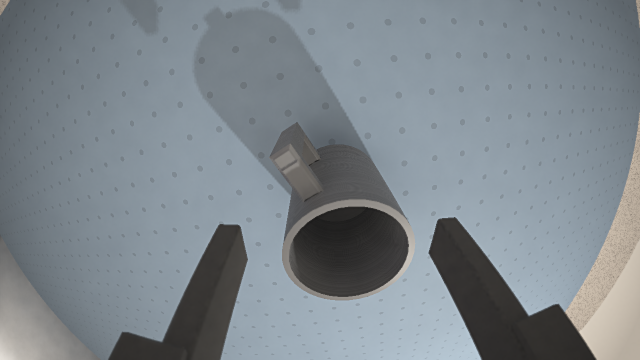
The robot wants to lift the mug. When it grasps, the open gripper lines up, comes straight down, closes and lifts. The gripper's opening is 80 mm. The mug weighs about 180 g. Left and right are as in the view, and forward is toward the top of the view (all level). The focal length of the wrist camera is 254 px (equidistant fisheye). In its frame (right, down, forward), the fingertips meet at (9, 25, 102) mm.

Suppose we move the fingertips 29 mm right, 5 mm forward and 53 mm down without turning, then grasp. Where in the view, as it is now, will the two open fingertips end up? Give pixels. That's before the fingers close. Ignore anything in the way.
(314, 178) and (440, 176)

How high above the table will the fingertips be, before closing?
44 mm

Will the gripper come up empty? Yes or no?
Yes
